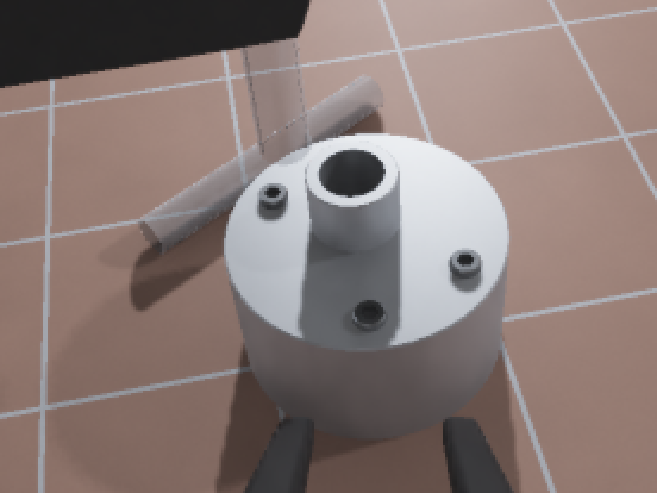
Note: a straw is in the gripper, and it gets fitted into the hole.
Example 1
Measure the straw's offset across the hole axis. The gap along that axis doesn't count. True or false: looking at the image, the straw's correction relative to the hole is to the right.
True
